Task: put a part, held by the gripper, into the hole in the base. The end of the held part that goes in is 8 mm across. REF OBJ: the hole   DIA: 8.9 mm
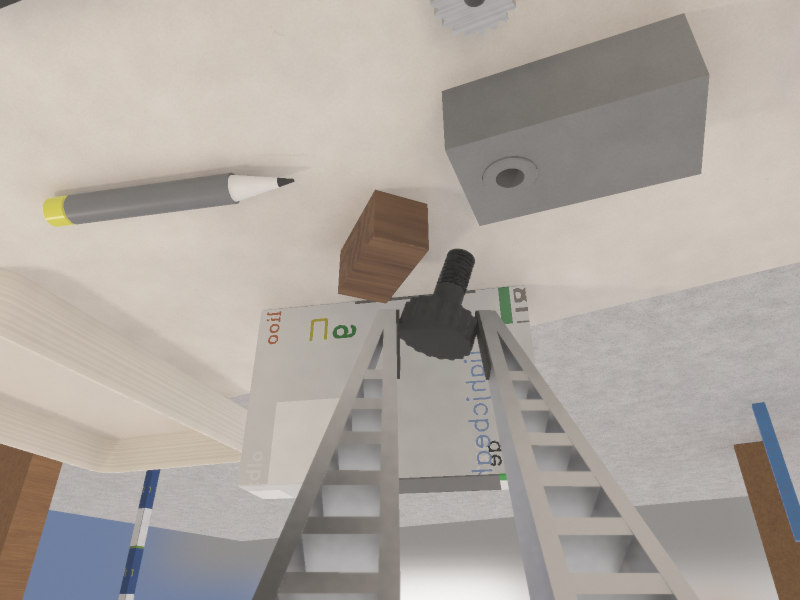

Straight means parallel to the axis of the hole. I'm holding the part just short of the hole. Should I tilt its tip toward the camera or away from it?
Toward the camera.
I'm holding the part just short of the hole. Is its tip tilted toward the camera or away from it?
Away from the camera.
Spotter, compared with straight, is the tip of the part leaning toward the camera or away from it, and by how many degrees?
Away from the camera, 6°
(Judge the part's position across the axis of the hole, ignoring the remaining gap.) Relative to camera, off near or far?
Near
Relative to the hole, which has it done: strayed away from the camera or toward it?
toward
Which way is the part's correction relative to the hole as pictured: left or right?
Right
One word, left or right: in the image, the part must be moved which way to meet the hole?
right
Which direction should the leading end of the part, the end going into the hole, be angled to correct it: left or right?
left
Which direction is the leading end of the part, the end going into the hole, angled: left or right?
right
